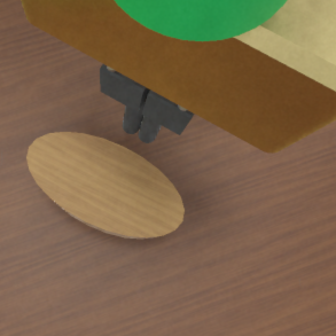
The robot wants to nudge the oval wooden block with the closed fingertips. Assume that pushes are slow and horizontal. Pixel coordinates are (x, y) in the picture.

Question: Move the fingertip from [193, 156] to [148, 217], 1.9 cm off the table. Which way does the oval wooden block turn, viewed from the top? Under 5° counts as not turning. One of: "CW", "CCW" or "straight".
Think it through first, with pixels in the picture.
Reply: In the picture, it goes mostly down.
The center of mass is at [104, 188].
The push's line passes right of the center of mass.
Pushing down, right of the center of mass, turns it clockwise.
Answer: CW
